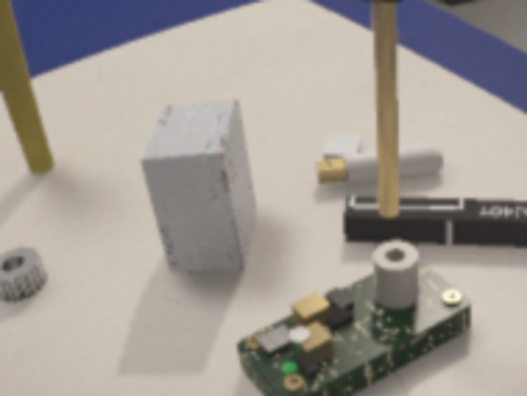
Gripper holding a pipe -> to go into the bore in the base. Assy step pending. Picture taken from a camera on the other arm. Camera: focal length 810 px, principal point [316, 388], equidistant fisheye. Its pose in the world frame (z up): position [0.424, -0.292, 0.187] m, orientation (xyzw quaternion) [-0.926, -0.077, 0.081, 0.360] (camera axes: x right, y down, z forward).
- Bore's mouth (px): [395, 255]
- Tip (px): [388, 211]
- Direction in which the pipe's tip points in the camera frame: [0.07, 0.70, 0.71]
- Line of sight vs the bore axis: 52°
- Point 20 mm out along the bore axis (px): [393, 203]
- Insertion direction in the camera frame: [0.09, 0.68, 0.73]
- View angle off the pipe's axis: 57°
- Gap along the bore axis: 0.0168 m
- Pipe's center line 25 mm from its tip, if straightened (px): [385, 141]
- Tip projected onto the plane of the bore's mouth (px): [390, 254]
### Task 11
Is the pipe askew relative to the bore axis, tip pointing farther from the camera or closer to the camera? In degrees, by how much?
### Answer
1° closer
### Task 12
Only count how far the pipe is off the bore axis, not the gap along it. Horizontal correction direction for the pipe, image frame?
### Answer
right
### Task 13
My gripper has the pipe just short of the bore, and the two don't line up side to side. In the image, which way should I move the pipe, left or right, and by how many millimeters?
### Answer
Right, 1.5 mm
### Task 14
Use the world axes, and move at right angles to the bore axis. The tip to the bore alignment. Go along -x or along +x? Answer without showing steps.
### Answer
+x
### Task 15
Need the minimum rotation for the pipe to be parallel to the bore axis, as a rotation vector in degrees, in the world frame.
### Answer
[1, -1, 0]
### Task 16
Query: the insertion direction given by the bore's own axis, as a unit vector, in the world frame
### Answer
[0.00, 0.00, -1.00]
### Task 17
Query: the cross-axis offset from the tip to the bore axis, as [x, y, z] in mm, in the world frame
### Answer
[1.5, -0.3, 0.0]
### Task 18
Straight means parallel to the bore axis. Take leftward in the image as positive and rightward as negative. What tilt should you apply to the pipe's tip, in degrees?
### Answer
-2°
